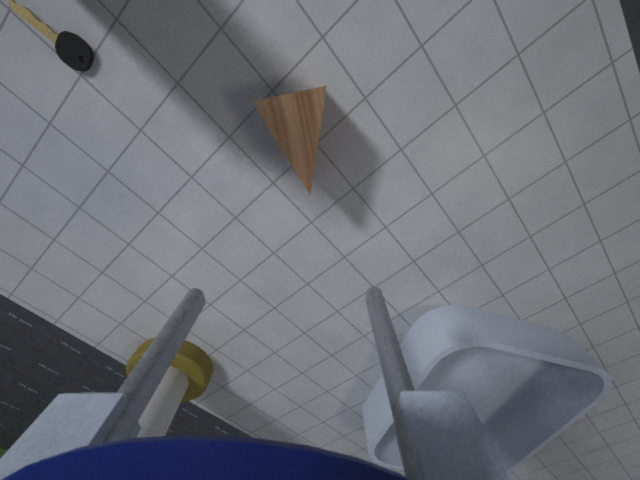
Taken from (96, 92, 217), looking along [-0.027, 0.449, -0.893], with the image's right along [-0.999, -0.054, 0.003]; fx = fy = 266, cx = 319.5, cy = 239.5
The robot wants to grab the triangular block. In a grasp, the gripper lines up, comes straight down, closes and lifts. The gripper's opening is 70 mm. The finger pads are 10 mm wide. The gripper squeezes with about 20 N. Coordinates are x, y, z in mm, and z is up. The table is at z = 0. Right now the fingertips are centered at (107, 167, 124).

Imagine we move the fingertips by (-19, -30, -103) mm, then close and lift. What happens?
It's held firmly, and lifts cleanly.

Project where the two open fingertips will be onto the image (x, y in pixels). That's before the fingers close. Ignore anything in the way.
(279, 176) and (374, 175)

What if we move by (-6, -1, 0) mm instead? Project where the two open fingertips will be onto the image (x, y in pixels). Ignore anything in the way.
(218, 295) and (379, 294)

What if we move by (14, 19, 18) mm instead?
(158, 362) and (331, 360)

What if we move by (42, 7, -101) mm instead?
(201, 218) and (291, 218)

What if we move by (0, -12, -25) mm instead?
(220, 245) and (361, 244)
